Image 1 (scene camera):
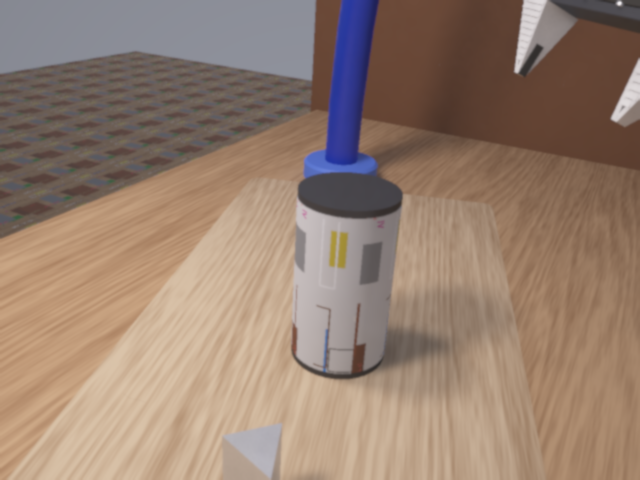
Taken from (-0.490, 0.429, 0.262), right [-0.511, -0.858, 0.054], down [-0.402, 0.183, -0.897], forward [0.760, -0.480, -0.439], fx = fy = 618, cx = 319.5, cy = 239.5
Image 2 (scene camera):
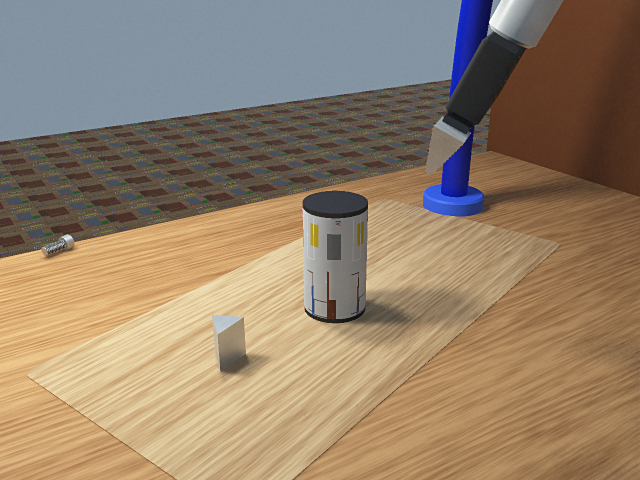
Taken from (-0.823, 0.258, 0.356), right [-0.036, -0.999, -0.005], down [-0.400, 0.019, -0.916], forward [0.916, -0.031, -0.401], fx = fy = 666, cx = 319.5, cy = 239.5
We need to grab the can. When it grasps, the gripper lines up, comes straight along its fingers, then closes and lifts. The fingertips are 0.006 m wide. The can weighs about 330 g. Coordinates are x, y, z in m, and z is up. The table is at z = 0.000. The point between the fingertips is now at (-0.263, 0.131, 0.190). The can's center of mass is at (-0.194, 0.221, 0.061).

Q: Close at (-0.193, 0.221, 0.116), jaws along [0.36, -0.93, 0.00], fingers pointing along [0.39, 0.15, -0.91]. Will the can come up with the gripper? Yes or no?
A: Yes
